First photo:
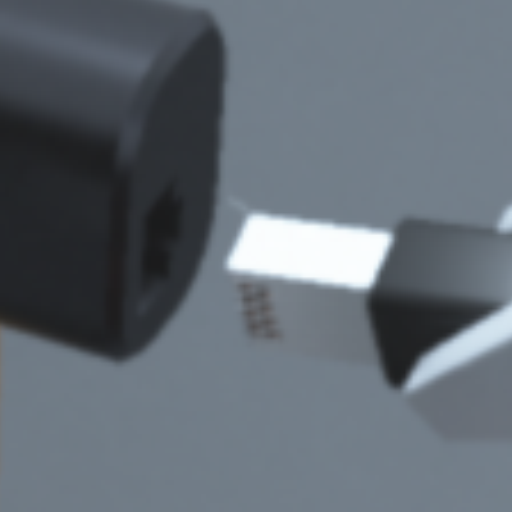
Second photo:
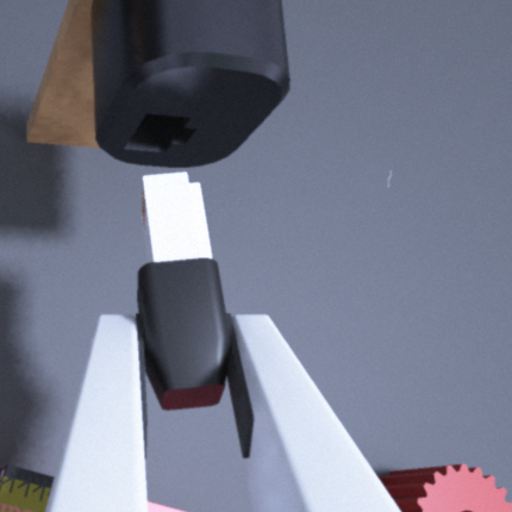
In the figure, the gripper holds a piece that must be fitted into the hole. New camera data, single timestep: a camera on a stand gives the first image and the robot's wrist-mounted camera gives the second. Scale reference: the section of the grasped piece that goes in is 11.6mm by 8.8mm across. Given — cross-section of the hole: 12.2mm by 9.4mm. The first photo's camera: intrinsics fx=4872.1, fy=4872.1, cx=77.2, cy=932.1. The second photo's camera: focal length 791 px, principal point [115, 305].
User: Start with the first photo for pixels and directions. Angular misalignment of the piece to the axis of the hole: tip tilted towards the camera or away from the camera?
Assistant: Away
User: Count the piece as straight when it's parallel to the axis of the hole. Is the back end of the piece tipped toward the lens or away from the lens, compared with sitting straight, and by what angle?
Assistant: Toward the lens, 5°
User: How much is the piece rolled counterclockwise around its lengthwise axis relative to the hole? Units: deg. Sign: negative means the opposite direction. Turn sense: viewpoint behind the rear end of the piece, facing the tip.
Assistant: +15
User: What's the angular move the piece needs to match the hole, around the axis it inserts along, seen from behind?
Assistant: 15 degrees clockwise
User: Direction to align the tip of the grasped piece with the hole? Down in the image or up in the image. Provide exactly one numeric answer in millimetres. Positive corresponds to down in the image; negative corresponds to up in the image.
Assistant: -0.6
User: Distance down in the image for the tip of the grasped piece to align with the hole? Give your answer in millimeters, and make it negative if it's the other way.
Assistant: -0.6
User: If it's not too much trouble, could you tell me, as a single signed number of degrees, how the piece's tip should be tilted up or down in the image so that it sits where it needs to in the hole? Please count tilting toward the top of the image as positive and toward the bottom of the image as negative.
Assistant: +8°
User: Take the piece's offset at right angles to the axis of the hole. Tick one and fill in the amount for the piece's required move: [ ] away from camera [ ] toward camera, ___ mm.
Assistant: Toward camera, 1.9 mm
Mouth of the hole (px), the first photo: [157, 247]
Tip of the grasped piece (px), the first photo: [249, 282]
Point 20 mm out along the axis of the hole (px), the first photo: [348, 305]
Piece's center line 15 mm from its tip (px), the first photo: [394, 302]
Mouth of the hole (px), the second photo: [156, 133]
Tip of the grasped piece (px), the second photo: [163, 193]
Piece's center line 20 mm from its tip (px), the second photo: [179, 309]
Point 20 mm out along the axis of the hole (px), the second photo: [163, 254]
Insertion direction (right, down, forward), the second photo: [-0.04, -0.97, 0.25]
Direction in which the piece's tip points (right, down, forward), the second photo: [-0.10, -0.91, 0.40]
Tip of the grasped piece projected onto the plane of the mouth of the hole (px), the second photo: [160, 139]
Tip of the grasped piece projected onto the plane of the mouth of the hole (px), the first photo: [161, 255]
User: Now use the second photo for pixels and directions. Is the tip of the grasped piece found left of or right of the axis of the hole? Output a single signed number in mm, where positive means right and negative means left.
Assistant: +0.5
